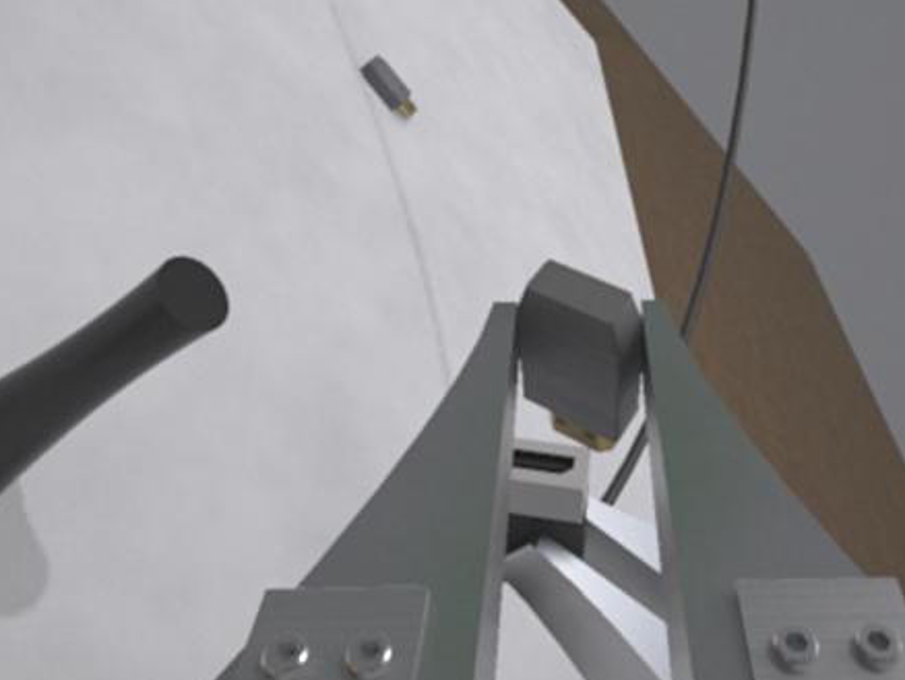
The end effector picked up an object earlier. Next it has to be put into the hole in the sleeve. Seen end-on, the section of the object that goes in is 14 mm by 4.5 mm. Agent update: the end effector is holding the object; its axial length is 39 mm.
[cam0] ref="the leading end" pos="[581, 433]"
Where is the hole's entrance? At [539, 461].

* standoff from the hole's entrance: 15 mm
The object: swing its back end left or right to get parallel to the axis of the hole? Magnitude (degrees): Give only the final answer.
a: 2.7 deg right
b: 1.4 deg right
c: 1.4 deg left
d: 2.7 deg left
a
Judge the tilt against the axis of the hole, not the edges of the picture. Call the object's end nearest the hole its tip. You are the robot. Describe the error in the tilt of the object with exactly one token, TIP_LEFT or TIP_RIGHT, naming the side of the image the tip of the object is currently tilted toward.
TIP_RIGHT
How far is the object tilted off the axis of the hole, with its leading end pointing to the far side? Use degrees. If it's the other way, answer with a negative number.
+7.0
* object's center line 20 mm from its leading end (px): [580, 364]
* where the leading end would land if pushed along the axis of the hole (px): [578, 485]
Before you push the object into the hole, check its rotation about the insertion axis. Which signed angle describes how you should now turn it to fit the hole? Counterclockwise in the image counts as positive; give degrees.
+22.0°
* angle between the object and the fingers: 77.2 deg
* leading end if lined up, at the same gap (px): [540, 409]
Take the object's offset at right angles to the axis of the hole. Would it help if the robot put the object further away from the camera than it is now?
Yes
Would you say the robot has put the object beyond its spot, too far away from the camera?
No
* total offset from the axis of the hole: 10 mm
